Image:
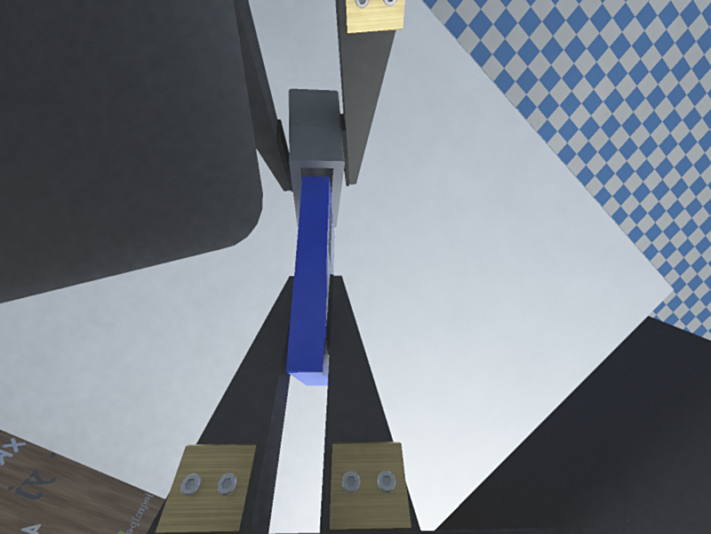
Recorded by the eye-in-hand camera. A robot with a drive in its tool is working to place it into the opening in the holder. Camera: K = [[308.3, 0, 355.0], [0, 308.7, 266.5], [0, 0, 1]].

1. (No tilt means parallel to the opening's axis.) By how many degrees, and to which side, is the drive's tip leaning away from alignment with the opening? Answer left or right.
4.6 degrees, right
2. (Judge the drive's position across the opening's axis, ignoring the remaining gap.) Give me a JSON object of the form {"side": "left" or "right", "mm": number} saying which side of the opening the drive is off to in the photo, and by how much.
{"side": "right", "mm": 1}
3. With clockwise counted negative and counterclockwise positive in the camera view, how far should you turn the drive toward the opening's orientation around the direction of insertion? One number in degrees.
-5.5°
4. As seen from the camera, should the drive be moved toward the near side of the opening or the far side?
near
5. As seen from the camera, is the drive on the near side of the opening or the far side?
far
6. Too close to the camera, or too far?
Too far.
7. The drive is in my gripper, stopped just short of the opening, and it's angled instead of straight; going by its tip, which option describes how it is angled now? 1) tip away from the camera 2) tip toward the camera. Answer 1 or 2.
1
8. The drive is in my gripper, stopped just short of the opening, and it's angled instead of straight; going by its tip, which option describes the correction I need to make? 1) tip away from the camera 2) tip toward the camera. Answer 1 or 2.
2
